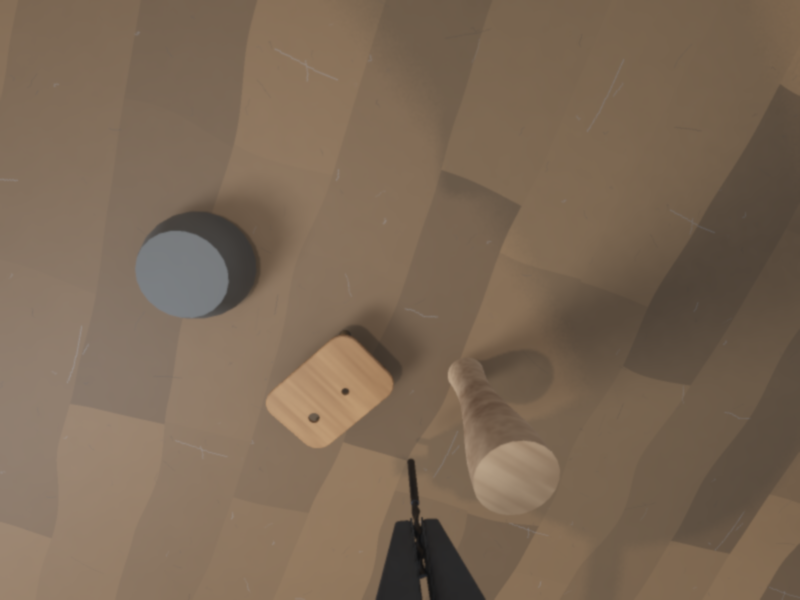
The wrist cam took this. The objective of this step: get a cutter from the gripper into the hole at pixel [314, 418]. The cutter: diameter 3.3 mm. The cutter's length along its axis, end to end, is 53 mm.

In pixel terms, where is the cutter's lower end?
(410, 461)

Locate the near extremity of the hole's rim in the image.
(313, 412)

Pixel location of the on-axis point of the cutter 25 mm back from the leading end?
(415, 506)

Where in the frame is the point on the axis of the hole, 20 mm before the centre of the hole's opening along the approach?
(307, 448)

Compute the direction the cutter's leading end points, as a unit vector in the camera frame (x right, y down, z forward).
[-0.04, -0.31, 0.95]

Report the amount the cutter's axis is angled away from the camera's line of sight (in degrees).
39

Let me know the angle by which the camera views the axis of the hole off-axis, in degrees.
32

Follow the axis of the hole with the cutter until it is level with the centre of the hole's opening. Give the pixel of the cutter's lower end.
(410, 457)

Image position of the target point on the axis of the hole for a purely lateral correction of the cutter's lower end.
(313, 421)

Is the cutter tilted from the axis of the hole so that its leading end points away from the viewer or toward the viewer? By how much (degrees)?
1° toward

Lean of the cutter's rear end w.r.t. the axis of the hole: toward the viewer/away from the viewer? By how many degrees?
1° away

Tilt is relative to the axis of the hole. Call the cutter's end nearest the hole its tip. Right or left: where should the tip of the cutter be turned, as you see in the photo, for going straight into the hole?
left

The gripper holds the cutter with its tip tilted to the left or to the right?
The tip is tilted to the right.

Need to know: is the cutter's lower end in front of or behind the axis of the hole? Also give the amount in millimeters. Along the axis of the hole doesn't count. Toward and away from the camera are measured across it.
19.5 mm behind

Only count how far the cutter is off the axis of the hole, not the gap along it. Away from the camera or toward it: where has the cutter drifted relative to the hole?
Away from it

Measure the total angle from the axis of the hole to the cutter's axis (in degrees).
2
